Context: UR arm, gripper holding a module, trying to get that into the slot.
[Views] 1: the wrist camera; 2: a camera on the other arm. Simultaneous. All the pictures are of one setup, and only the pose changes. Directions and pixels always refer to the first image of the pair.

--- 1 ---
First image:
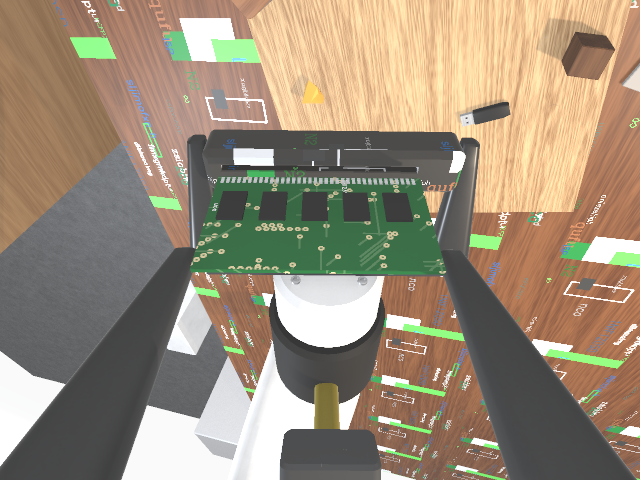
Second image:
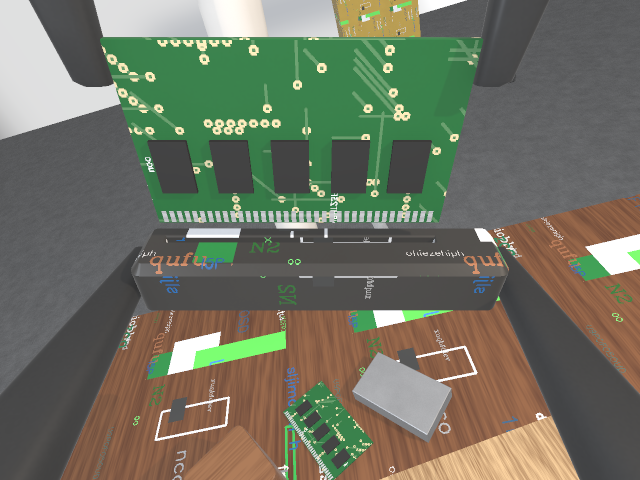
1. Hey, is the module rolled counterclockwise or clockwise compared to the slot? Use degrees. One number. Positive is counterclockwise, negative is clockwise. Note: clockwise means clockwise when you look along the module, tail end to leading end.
0
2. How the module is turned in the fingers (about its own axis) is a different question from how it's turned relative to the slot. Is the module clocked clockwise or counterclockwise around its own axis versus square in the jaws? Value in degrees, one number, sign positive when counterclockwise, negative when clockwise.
0
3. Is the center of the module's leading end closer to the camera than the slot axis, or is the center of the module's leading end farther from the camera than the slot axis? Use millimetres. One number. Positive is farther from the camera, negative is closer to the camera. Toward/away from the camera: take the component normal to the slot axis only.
0.0
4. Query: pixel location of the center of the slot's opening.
(319, 169)

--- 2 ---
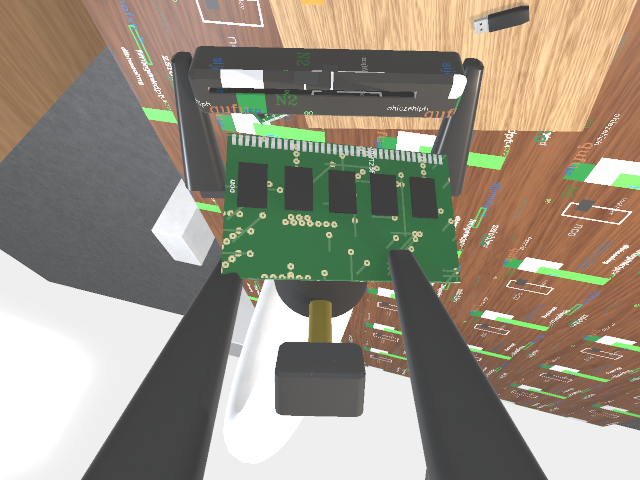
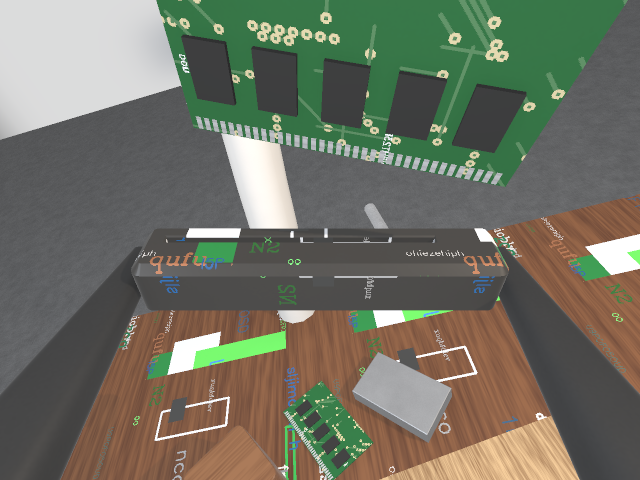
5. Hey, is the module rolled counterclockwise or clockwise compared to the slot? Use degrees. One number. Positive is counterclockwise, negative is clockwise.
-13
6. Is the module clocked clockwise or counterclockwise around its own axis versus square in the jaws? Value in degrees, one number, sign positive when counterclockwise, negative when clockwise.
-13
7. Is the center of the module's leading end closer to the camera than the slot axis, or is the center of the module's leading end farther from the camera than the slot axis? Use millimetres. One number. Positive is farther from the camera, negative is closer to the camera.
0.3
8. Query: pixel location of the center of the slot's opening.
(311, 92)

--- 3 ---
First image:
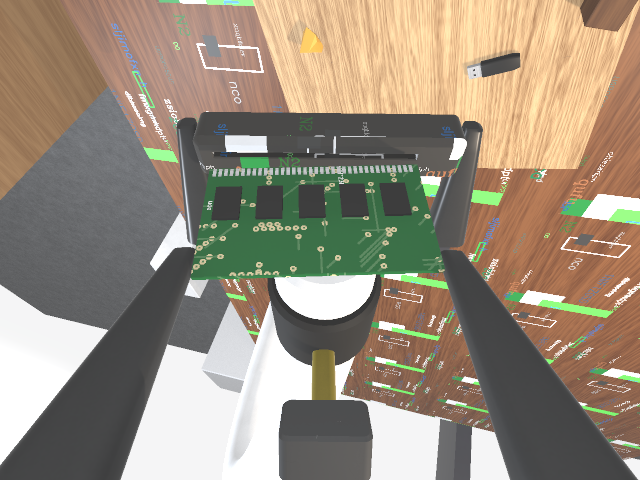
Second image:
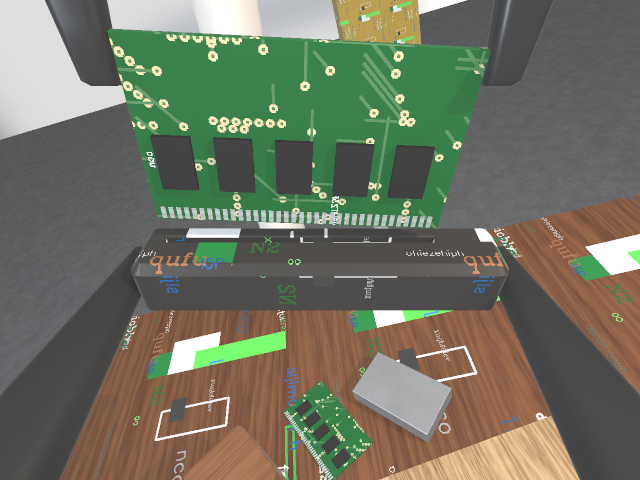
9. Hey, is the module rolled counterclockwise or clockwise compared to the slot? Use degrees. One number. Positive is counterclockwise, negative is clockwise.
0
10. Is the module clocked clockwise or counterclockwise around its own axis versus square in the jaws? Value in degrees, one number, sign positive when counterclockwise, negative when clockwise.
0
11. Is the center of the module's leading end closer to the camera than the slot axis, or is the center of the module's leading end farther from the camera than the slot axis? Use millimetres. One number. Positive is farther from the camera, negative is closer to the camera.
0.1
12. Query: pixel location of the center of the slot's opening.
(314, 156)

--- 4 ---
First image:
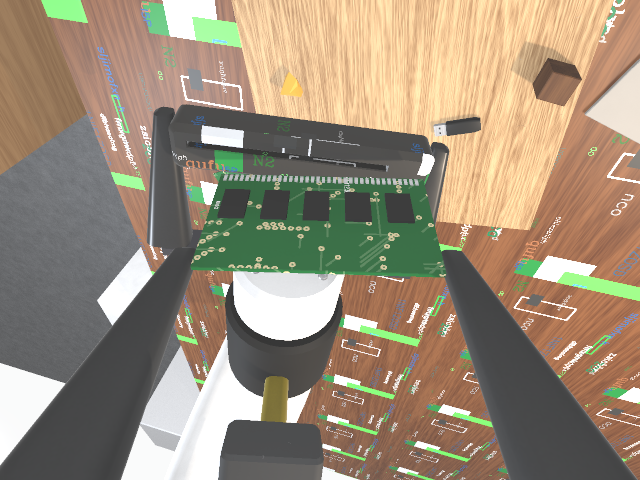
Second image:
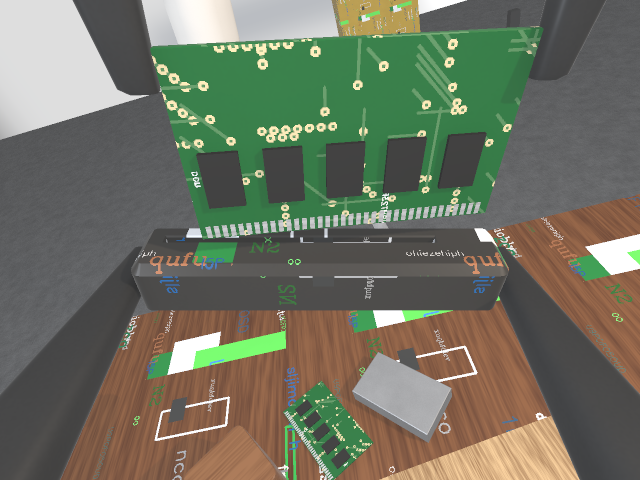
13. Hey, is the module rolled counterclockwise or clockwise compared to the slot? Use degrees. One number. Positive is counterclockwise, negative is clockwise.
7
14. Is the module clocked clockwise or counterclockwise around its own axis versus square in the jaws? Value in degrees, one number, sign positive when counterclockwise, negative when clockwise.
0
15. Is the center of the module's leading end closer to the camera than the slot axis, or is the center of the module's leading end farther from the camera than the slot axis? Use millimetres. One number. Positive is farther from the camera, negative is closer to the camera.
3.3
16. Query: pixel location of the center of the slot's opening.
(289, 156)

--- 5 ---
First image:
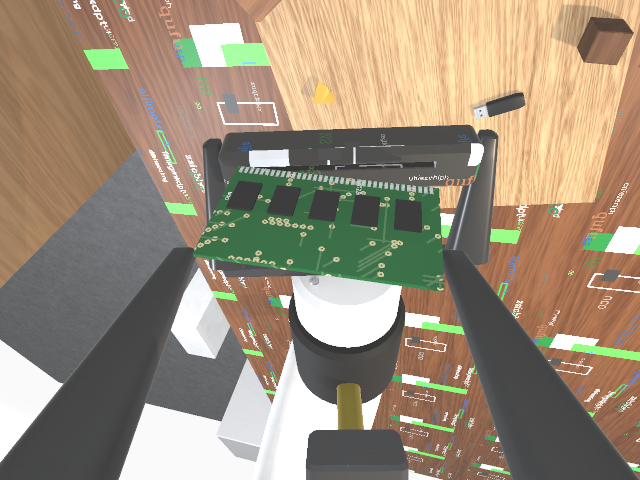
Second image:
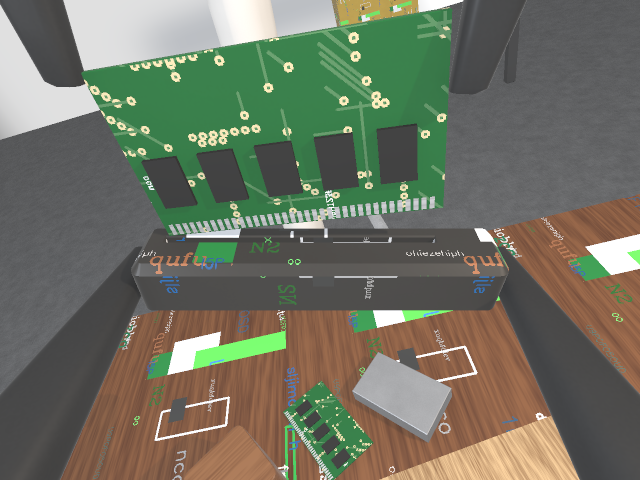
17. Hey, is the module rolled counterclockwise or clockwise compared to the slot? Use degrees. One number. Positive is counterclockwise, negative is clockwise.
-3
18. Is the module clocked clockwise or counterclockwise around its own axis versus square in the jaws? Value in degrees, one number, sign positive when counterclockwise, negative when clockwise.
0
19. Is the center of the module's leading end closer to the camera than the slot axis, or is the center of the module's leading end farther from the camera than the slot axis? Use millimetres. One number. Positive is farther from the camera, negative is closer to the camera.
0.1
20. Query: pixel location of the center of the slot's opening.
(335, 167)

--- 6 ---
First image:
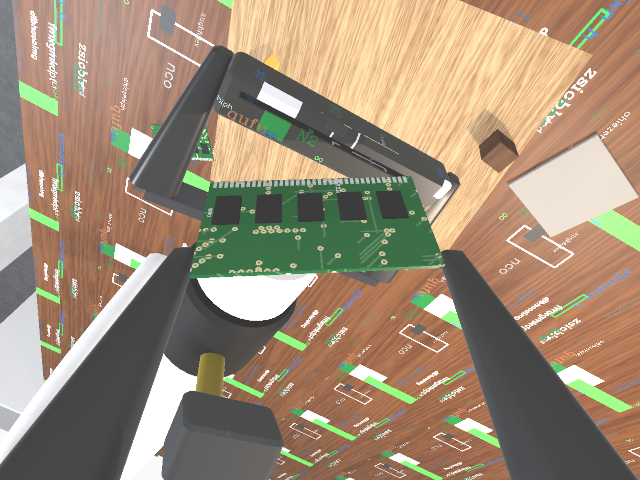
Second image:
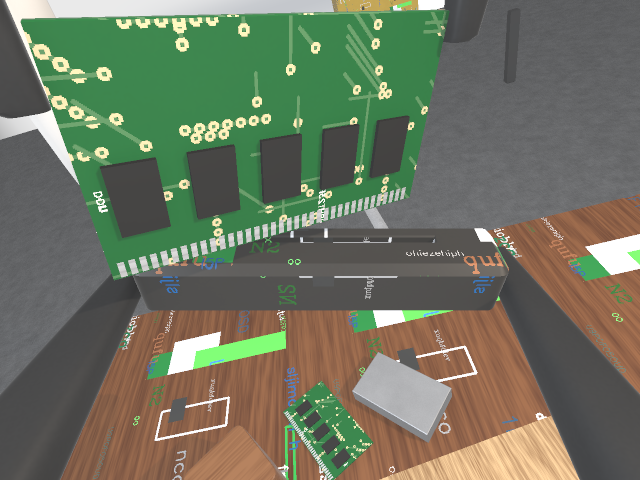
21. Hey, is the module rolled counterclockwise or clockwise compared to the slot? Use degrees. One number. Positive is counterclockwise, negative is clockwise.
29
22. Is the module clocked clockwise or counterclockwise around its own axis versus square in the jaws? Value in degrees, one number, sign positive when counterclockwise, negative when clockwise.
0
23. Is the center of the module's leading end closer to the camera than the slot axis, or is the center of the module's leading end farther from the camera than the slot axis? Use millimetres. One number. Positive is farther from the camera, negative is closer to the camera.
8.6
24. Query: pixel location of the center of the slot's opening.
(333, 142)
